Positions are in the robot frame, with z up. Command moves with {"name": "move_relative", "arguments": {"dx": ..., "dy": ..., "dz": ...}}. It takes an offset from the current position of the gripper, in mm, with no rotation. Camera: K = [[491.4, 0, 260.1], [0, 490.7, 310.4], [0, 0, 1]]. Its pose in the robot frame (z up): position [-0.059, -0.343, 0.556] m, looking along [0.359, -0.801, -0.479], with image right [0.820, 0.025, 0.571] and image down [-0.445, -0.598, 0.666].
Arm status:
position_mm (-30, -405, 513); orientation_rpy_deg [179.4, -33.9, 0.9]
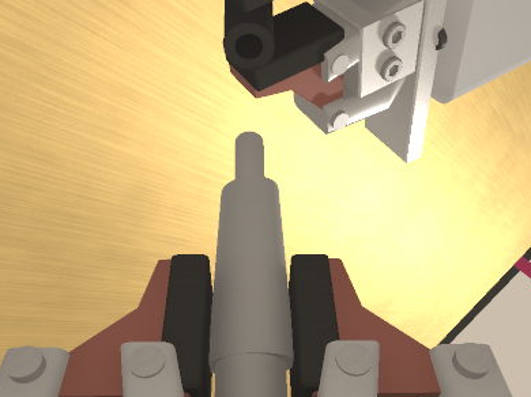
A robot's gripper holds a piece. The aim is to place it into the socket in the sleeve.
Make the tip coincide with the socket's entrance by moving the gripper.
{"name": "move_relative", "arguments": {"dx": 11, "dy": 8, "dz": -17}}

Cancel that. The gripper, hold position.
{"name": "move_relative", "arguments": {"dx": 0, "dy": 0, "dz": 0}}
